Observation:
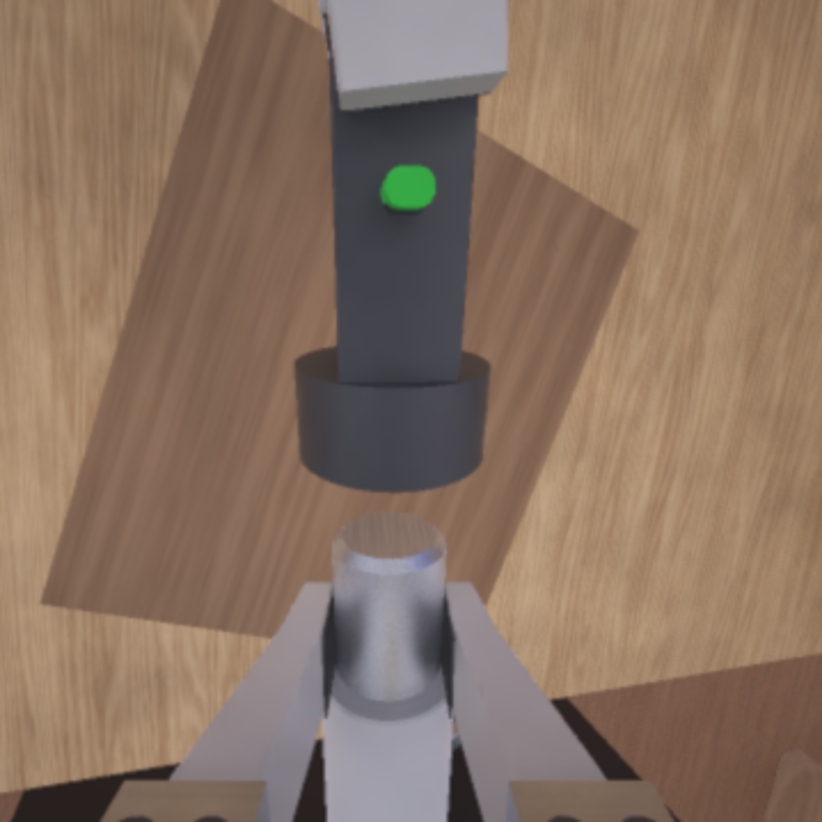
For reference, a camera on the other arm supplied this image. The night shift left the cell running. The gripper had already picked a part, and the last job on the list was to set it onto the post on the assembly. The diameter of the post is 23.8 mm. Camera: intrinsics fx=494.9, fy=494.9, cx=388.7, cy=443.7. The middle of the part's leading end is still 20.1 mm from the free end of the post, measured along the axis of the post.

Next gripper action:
Tilt the part's back end 3.3 deg away from the camera, pivoting on its leading end. Move the part 0.005 m away from the camera. Then guide it straight on.
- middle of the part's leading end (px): [391, 451]
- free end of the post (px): [389, 533]
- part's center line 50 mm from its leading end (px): [395, 134]
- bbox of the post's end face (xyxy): [341, 511, 436, 559]
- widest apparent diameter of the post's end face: 95 px
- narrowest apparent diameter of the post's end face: 47 px
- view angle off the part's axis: 66.8 deg
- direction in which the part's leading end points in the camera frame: [-0.01, 0.92, 0.38]
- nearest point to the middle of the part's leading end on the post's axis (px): [389, 441]
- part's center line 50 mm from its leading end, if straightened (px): [393, 138]
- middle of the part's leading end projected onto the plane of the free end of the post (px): [390, 547]
